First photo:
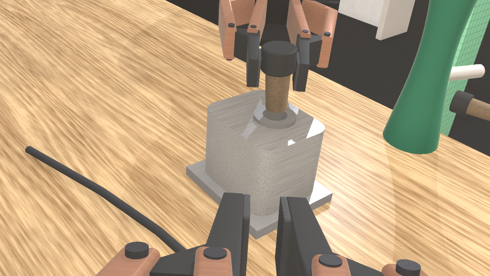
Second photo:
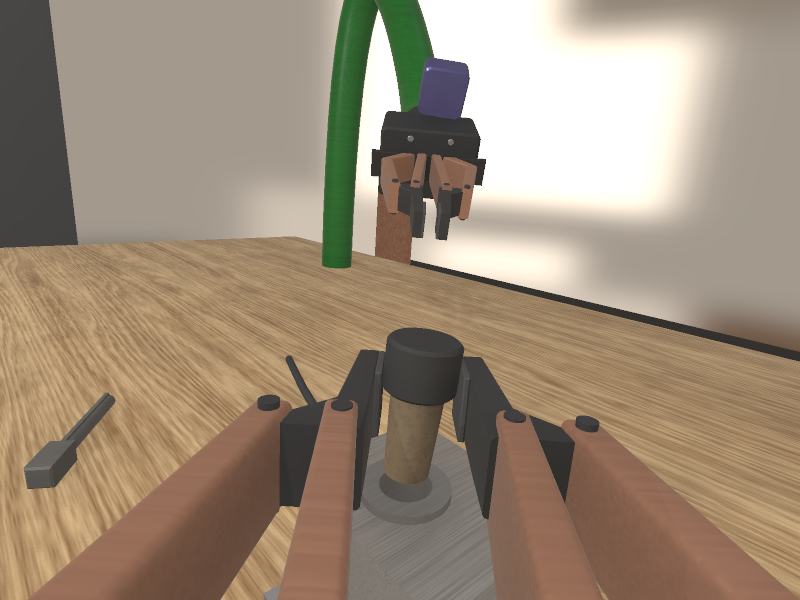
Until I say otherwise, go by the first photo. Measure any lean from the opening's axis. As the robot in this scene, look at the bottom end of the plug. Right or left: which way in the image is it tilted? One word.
right
